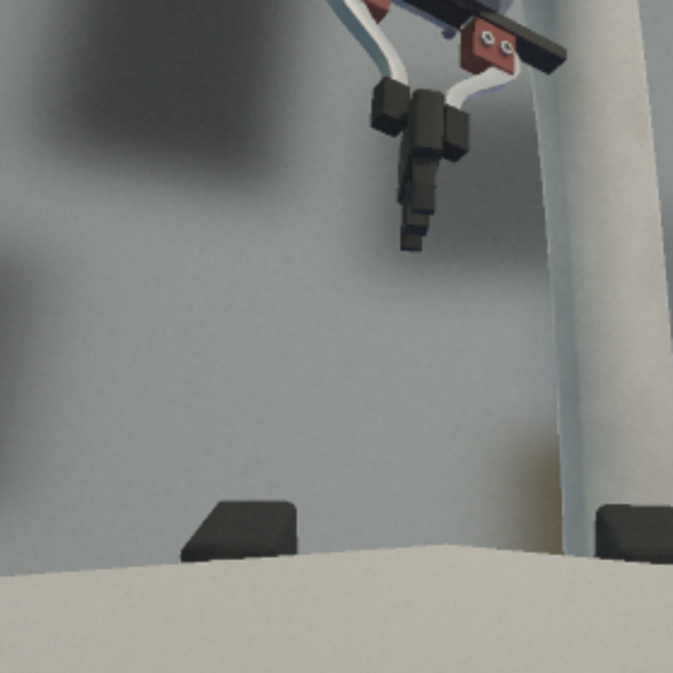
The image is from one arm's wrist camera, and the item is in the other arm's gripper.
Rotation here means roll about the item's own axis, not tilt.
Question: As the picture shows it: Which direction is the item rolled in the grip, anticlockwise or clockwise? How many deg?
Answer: Anticlockwise, 24°
